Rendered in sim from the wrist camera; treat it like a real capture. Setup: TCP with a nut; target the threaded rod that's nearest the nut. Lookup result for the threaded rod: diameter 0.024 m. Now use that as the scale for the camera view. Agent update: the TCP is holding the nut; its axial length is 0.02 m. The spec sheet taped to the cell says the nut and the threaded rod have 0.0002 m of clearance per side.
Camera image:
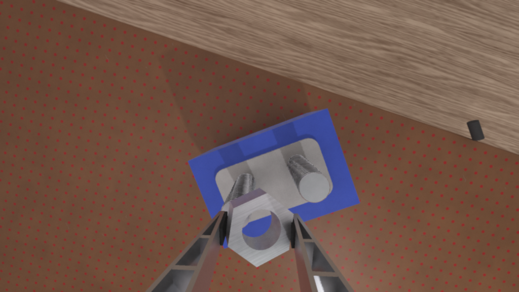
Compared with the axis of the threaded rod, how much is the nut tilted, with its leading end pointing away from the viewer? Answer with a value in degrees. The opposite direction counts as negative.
12

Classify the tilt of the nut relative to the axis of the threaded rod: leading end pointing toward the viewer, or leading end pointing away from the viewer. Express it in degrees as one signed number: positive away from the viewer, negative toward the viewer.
12

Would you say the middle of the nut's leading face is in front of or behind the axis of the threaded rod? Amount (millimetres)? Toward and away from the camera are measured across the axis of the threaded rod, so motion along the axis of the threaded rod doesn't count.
in front, 5.8 mm

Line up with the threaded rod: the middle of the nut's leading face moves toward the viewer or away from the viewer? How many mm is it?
away, 5.8 mm

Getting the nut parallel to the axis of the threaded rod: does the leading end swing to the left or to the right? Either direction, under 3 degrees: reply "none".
right

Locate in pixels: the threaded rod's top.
(235, 215)

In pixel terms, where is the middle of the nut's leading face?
(254, 219)

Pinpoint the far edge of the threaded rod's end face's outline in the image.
(232, 228)

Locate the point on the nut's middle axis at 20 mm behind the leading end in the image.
(261, 229)

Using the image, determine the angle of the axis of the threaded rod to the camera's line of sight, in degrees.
26 degrees

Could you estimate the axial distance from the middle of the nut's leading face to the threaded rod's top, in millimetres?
10.9 mm

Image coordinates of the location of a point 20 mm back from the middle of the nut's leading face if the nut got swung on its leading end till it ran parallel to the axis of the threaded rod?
(253, 234)

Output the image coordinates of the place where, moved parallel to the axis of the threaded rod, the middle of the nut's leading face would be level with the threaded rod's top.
(255, 212)
